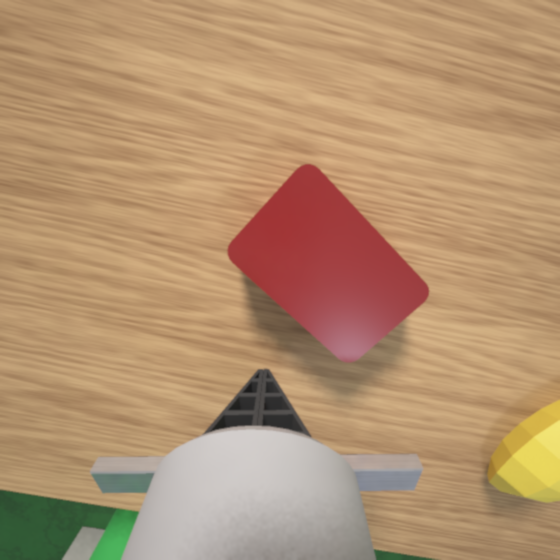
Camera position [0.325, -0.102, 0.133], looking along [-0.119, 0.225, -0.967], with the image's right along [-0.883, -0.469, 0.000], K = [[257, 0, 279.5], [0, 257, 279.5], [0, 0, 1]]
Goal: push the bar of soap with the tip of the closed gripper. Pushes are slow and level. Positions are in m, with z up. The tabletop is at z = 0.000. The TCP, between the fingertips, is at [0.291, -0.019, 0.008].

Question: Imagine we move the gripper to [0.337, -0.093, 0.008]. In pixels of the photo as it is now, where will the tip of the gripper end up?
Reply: [249, 219]

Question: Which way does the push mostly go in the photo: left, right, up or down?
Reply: up

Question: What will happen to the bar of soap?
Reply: It slides, and turns clockwise by about 25° (seen from above).

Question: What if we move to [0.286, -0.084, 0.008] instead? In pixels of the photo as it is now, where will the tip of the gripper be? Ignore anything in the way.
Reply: [331, 283]

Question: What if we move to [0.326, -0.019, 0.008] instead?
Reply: [206, 350]
